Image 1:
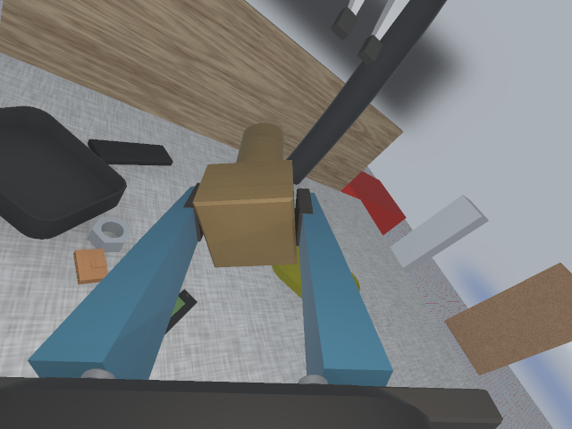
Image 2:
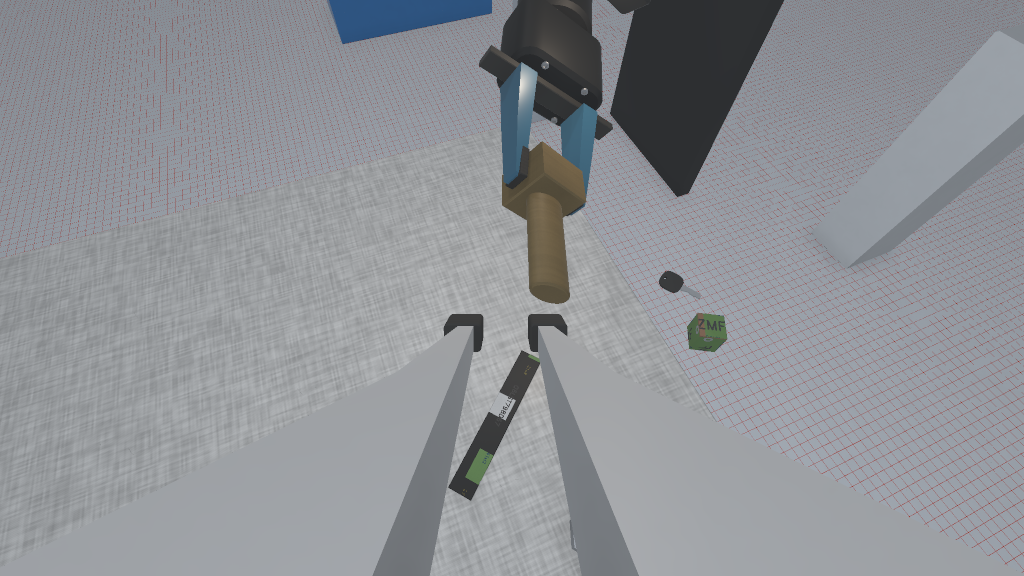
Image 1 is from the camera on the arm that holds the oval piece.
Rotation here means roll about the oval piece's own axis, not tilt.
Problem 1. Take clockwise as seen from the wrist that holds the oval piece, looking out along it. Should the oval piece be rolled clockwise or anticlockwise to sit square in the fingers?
Clockwise
